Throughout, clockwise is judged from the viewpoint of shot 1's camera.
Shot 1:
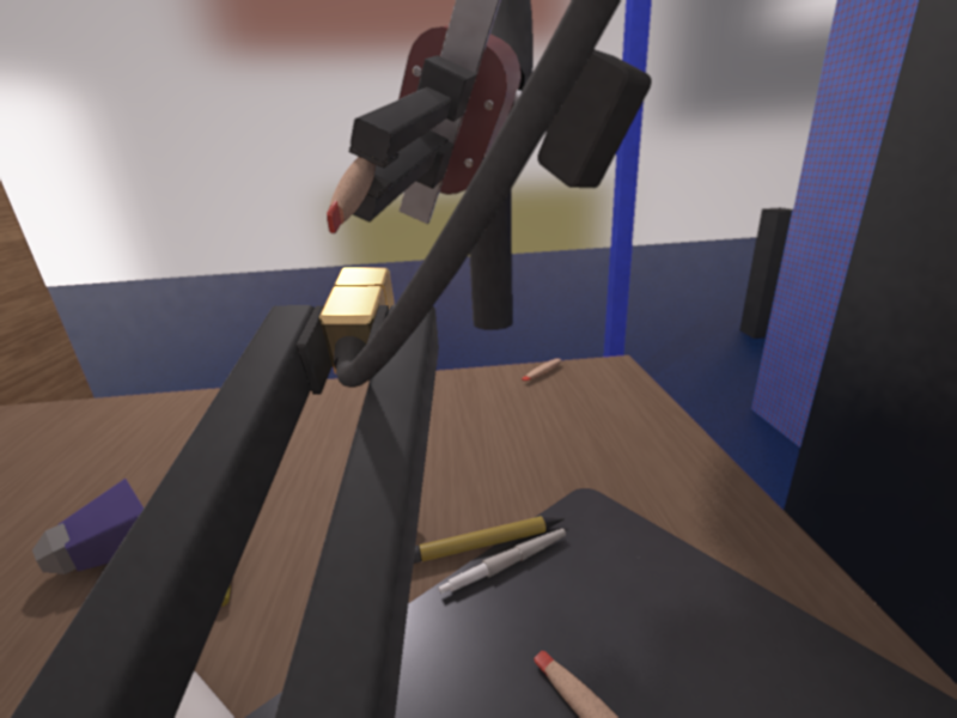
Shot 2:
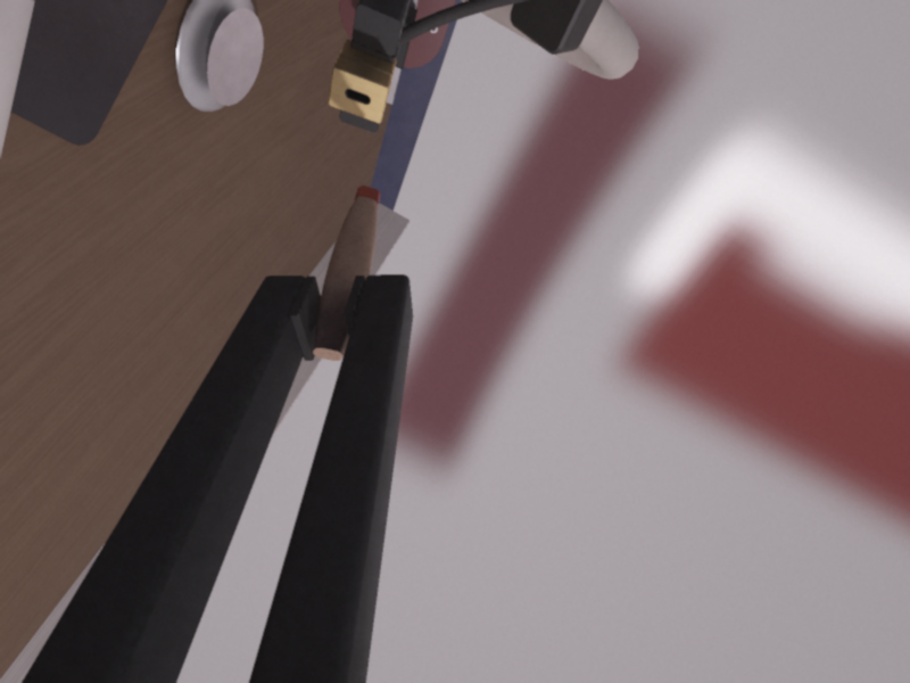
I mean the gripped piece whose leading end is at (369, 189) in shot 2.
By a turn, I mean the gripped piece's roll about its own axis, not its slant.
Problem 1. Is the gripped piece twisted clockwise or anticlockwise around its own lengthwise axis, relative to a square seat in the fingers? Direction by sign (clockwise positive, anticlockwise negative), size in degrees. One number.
-19
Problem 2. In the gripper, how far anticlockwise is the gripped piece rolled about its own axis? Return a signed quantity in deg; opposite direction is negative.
19
